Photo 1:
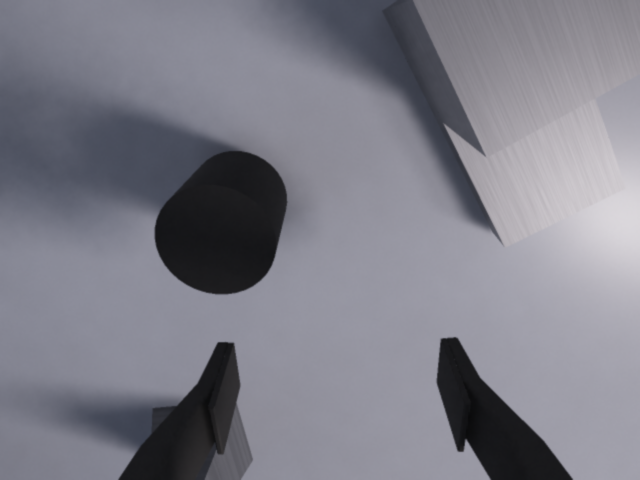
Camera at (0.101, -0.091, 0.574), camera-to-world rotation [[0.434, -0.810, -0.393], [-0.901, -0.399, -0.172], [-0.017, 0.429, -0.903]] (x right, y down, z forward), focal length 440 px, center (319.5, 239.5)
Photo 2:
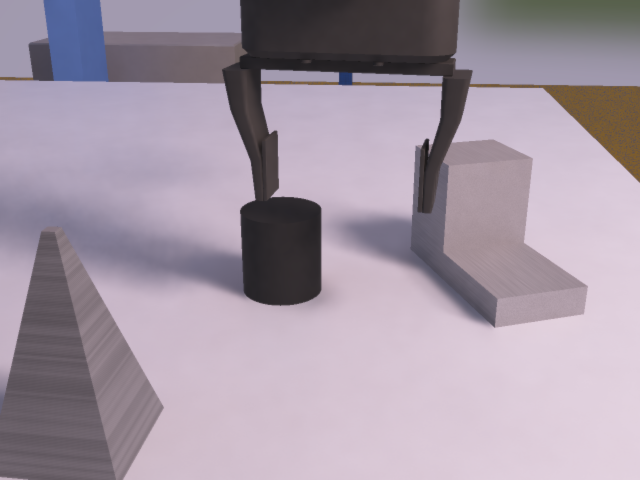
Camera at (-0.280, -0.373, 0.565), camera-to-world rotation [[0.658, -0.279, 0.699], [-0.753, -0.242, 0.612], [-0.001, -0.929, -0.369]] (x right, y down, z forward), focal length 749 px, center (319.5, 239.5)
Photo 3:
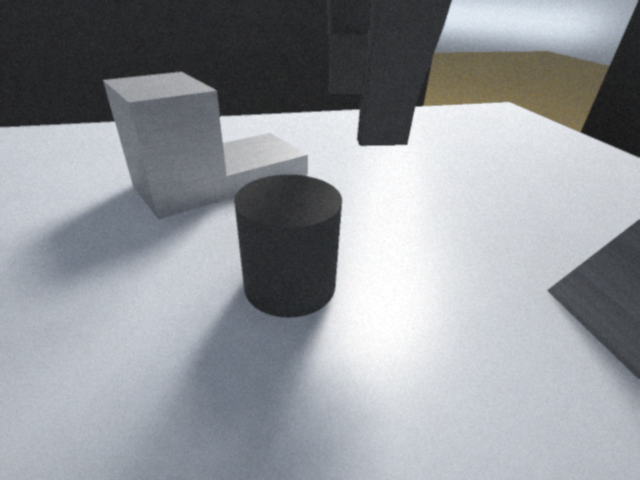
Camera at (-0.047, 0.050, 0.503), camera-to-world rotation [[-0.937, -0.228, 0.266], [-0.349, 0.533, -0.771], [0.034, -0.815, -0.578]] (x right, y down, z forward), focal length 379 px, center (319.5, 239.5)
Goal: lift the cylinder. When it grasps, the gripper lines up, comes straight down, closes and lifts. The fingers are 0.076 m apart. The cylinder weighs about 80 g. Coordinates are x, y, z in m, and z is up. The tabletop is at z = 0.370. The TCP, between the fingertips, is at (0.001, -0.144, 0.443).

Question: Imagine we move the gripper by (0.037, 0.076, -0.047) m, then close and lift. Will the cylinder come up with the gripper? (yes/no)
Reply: no

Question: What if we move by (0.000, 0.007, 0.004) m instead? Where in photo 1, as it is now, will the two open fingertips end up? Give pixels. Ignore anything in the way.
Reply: (218, 364) and (424, 360)

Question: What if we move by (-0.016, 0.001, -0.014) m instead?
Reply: (227, 366) and (406, 363)
